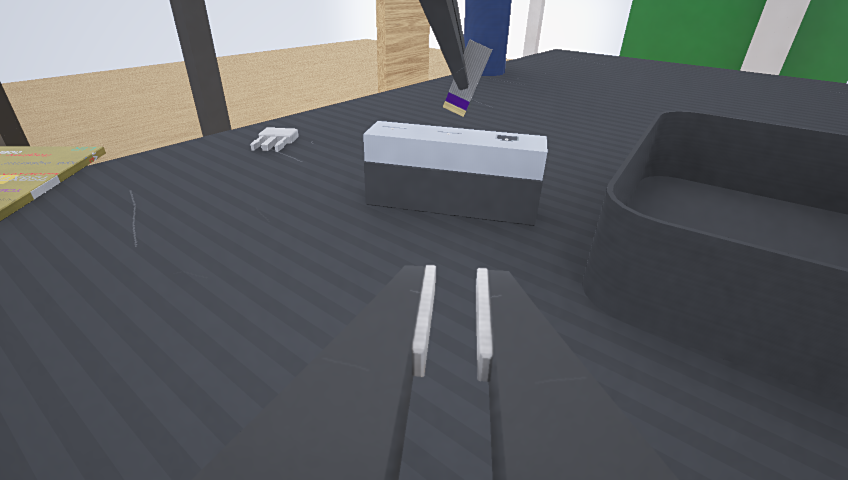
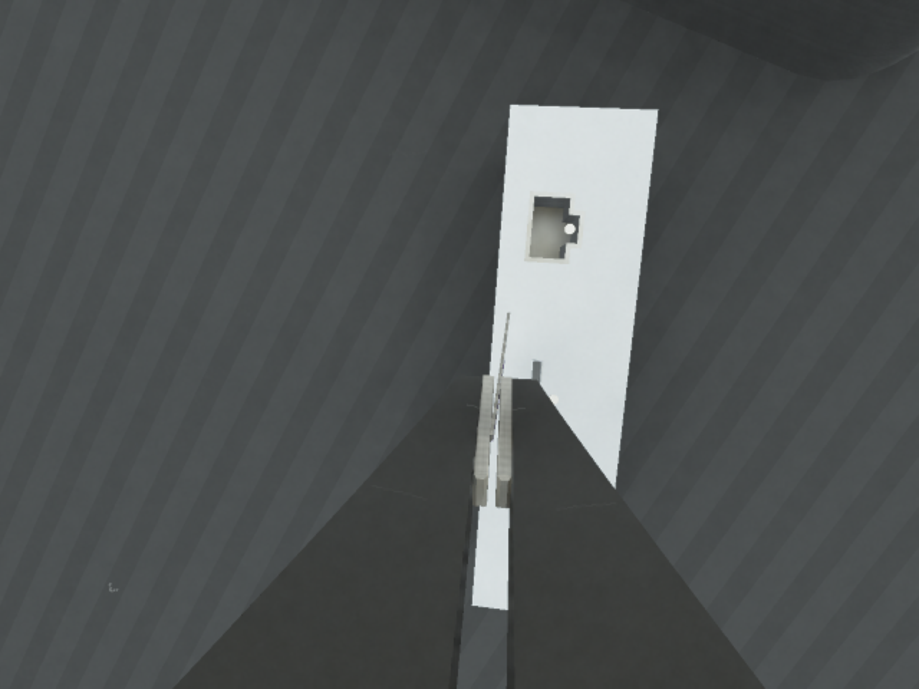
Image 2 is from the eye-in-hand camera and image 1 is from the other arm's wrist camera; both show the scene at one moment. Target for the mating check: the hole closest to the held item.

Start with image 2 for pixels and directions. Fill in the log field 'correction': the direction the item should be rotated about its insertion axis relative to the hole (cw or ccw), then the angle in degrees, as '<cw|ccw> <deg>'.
ccw 3

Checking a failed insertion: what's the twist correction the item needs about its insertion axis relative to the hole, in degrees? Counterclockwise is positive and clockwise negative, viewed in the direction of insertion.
3°

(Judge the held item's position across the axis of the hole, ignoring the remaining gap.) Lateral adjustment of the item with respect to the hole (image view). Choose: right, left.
Right

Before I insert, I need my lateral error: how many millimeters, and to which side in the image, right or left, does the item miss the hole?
7.6 mm, left

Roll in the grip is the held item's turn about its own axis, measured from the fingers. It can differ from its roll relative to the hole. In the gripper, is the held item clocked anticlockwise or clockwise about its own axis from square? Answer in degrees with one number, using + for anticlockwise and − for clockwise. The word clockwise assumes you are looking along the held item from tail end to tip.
-5

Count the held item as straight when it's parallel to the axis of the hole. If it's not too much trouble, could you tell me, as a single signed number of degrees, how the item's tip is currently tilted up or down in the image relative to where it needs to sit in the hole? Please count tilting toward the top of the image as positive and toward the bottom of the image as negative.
-19°

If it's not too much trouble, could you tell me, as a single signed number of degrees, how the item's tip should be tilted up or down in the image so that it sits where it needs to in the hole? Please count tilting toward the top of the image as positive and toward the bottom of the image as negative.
+19°

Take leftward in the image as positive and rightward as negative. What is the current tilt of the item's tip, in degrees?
2°

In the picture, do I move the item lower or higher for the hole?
Move it lower in the picture.

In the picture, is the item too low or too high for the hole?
It's too high in the picture.
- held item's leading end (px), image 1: x=453, y=111
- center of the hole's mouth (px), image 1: x=449, y=132
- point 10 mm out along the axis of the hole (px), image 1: x=450, y=116
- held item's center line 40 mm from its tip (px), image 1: x=479, y=47
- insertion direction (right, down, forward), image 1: [-0.02, 0.85, 0.52]
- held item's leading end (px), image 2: x=497, y=404
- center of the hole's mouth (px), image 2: x=534, y=397
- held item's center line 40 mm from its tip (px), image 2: x=500, y=374
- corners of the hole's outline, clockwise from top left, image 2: x=533, y=361, x=542, y=361, x=535, y=433, x=526, y=432
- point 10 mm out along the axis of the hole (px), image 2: x=536, y=409
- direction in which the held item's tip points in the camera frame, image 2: [0.06, 0.20, 0.98]
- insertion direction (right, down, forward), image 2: [0.11, -0.13, 0.99]
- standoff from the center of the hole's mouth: 10.8 mm
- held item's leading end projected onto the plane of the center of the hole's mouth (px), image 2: x=498, y=392
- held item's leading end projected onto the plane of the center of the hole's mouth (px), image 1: x=452, y=128
